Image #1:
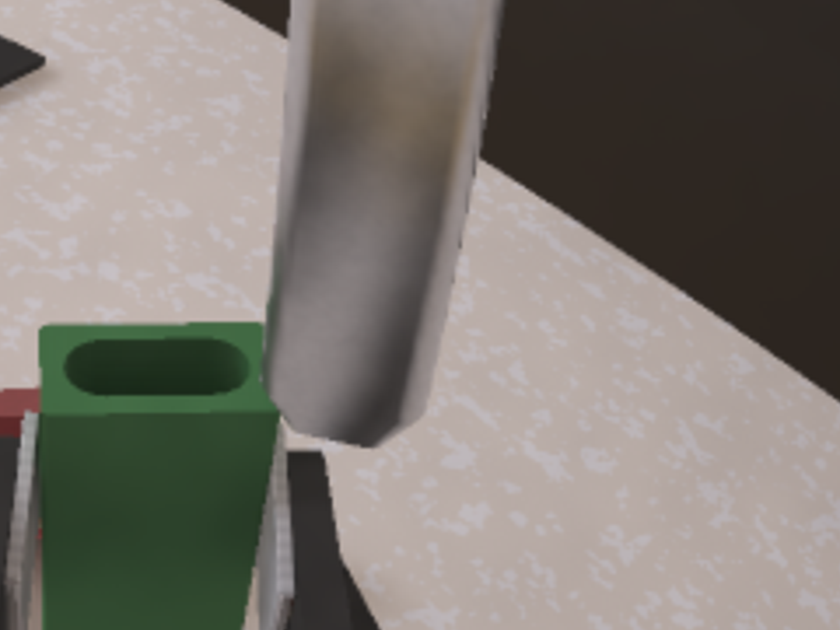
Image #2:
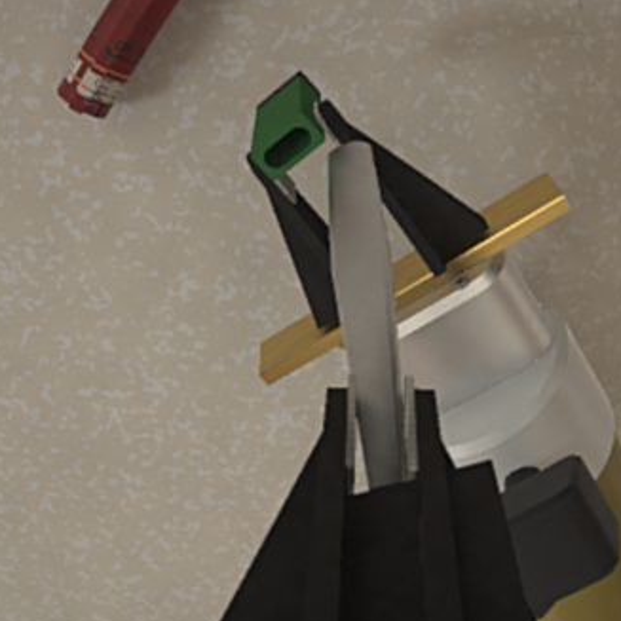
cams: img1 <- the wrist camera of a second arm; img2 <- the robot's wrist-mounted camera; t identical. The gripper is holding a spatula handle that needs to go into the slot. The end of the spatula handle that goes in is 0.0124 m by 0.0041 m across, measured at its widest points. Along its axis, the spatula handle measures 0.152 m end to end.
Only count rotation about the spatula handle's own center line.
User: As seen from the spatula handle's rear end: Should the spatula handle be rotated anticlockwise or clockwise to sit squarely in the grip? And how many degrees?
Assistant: 18 deg clockwise
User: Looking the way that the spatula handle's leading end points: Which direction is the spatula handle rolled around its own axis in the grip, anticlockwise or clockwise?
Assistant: anticlockwise
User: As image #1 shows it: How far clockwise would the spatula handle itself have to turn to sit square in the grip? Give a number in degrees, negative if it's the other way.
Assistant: +18
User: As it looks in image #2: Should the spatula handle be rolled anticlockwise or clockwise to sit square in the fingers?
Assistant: clockwise
